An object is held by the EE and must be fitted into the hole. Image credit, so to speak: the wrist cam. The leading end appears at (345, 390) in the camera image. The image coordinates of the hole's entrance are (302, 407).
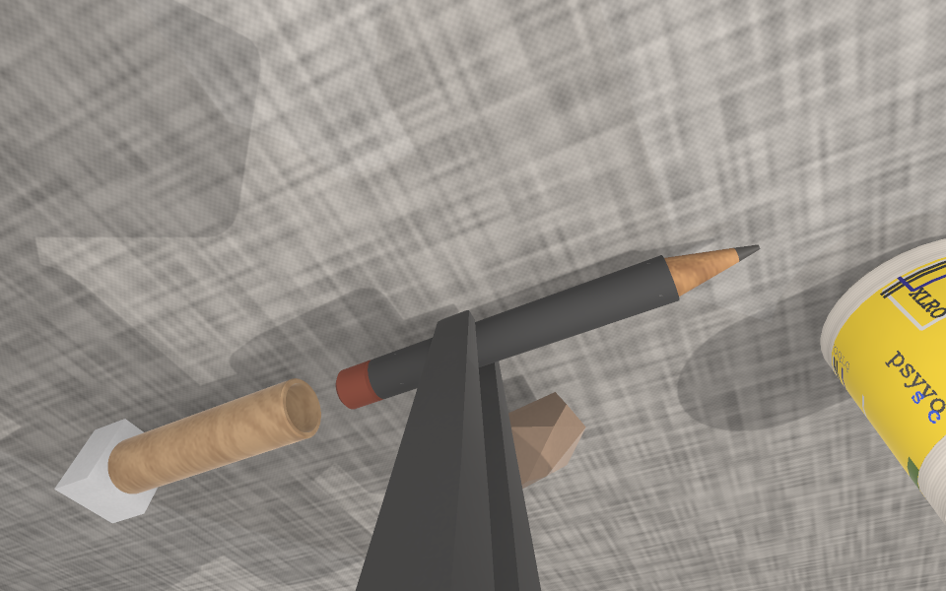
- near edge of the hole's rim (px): (287, 412)
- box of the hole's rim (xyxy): [285, 383, 318, 432]
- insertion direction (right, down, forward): [-0.90, 0.34, 0.27]
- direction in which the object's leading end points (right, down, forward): [-0.90, 0.34, 0.27]
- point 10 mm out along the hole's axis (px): (336, 395)
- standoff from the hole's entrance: 12.2 mm
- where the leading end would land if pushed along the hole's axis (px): (304, 404)
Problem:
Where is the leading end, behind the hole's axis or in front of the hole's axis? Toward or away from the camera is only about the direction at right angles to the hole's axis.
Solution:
behind
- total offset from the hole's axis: 1.2 mm
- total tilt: 0.1°
